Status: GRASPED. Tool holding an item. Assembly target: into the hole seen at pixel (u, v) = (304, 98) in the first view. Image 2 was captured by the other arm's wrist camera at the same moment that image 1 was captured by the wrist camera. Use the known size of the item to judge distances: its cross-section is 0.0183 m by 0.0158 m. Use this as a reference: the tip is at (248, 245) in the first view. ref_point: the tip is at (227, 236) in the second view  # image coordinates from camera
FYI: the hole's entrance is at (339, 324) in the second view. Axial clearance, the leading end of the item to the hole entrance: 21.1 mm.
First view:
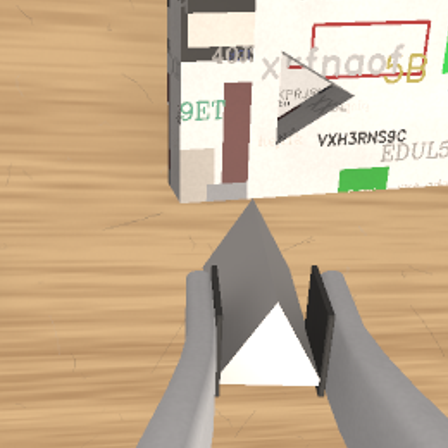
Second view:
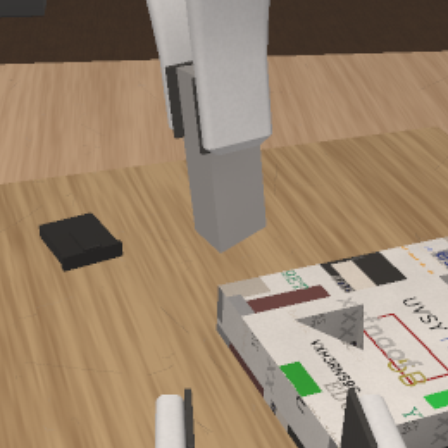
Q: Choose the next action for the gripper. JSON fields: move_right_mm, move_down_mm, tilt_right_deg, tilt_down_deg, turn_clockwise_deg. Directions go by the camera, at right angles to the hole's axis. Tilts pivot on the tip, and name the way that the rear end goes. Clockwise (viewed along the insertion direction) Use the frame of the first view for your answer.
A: {"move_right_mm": 17.7, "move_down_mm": -25.0, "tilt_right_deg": 11, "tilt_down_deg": -4, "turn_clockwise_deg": -32}
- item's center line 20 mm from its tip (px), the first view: (258, 295)
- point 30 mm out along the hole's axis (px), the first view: (361, 131)
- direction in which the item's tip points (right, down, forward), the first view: [0.00, -0.52, 0.86]
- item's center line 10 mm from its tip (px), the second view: (223, 197)
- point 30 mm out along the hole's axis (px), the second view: (356, 219)
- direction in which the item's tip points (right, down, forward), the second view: [0.14, 0.82, 0.55]
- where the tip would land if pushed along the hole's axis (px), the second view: (224, 306)
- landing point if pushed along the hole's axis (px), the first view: (222, 210)
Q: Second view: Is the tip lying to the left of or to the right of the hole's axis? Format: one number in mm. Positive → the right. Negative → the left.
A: -30
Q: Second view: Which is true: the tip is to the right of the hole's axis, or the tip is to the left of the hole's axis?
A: left
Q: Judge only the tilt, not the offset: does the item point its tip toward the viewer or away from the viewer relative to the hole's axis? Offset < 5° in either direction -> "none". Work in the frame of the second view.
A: toward
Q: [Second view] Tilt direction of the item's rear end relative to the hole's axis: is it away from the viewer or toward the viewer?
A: away
